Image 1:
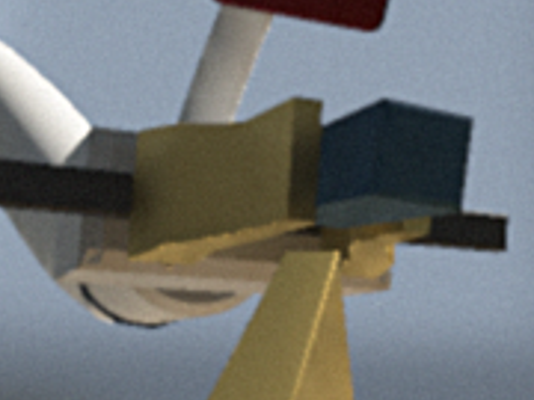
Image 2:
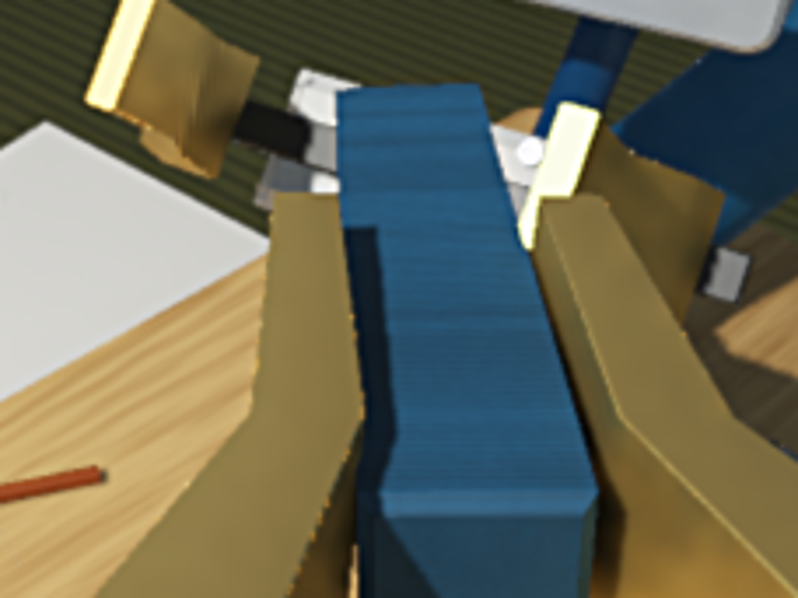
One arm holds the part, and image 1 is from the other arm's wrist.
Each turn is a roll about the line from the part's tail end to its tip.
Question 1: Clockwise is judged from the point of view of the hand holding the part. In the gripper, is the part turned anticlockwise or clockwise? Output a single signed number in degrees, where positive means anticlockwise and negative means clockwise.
4
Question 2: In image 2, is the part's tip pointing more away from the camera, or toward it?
Away
